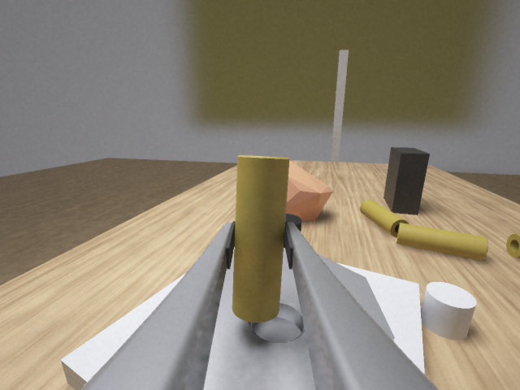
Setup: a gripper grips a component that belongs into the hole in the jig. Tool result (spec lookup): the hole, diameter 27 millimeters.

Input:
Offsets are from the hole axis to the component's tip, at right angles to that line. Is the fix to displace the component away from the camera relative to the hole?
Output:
Yes
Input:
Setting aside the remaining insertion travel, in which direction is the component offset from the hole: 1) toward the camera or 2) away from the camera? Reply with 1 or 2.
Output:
1
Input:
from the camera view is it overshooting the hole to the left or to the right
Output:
to the left
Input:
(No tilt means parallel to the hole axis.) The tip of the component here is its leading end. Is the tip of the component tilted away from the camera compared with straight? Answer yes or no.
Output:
no
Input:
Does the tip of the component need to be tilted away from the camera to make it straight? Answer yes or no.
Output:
yes
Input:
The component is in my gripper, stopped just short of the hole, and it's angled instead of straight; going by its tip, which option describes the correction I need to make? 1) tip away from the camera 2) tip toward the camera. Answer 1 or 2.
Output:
1
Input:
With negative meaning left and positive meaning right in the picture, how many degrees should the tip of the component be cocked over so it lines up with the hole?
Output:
3°
